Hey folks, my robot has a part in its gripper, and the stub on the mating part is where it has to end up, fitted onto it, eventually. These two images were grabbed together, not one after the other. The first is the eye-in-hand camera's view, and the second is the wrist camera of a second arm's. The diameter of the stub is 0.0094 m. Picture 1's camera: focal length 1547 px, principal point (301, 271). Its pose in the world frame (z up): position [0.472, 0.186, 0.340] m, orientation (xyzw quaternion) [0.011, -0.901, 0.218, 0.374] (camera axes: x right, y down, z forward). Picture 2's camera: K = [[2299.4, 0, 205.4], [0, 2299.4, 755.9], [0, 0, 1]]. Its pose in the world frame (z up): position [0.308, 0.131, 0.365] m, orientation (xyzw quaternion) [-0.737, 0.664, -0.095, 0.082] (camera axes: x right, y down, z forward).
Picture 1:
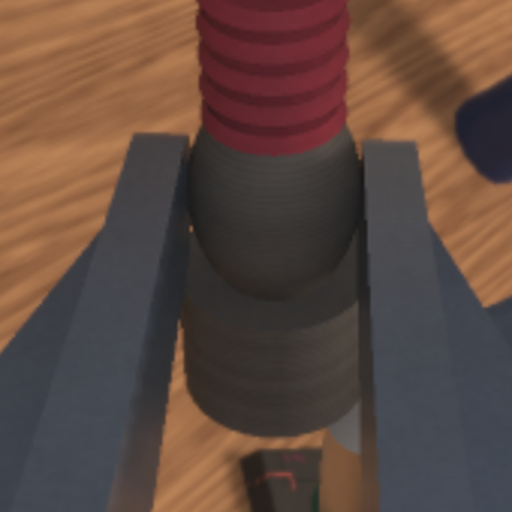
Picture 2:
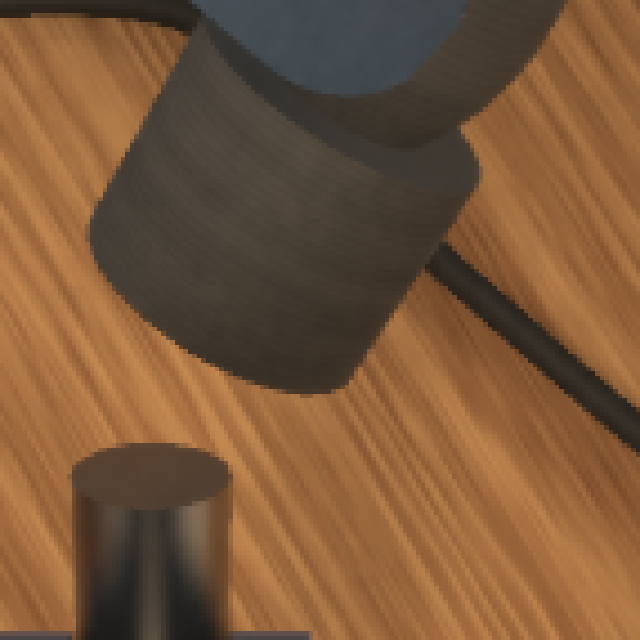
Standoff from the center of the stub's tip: 7.3 mm
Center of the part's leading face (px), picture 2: (220, 299)

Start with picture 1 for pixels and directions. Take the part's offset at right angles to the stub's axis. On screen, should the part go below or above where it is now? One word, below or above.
below

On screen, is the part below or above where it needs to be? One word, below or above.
above
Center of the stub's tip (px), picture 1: (370, 411)
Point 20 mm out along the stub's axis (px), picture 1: (379, 360)
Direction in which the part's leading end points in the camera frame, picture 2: [-0.48, 0.69, 0.54]

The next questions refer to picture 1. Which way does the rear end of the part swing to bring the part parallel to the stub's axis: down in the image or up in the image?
Down

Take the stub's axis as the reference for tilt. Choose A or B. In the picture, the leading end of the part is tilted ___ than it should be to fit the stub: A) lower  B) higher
A
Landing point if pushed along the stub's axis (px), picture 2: (220, 414)
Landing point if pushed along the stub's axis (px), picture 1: (277, 389)
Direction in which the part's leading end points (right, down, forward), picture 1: [0.00, 0.74, 0.67]
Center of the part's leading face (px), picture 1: (276, 371)
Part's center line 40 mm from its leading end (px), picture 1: (273, 32)
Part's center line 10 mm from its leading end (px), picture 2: (304, 160)
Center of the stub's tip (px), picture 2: (151, 475)

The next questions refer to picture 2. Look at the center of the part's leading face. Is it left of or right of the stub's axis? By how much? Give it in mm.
Right, 4.2 mm

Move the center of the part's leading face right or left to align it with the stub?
Left

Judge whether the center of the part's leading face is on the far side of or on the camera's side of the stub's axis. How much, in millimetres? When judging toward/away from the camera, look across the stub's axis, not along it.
Far side, 9.0 mm
